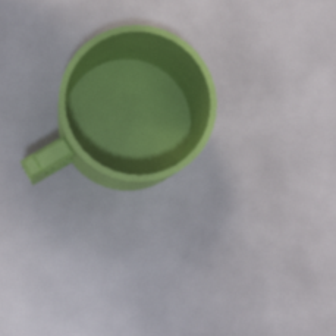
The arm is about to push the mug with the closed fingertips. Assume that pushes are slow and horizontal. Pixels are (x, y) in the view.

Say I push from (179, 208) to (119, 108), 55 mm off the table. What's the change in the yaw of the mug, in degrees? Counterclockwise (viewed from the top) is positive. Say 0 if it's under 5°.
0
